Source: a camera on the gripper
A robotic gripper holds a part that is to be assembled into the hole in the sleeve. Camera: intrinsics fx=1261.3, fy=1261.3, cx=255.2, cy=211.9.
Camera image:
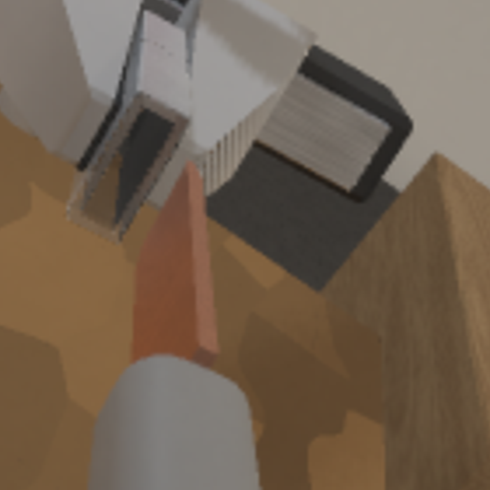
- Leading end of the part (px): [168, 204]
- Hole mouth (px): [127, 170]
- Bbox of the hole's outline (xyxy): [79, 106, 176, 232]
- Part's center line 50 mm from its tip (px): [170, 354]
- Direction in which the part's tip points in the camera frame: [-0.07, -0.35, 0.93]
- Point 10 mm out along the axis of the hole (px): [125, 190]
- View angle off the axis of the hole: 18°
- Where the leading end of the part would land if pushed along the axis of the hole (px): [168, 185]
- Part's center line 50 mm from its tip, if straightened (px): [168, 347]
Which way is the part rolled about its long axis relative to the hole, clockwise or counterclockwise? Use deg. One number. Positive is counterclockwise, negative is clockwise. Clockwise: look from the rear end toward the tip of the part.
3
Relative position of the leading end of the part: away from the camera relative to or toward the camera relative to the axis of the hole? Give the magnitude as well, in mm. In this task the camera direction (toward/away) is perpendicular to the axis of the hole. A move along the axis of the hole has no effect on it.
Away, 2 mm
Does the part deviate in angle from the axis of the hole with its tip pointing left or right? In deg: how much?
0°
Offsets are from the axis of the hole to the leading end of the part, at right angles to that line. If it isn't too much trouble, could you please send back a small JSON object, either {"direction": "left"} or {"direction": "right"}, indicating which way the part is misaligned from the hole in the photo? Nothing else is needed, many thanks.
{"direction": "right"}
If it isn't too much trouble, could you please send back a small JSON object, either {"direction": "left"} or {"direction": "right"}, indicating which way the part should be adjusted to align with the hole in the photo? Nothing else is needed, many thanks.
{"direction": "left"}
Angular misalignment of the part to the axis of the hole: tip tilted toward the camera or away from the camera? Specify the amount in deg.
Toward, 1°
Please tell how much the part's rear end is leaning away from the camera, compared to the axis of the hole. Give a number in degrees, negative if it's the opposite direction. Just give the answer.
1
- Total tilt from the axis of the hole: 1°
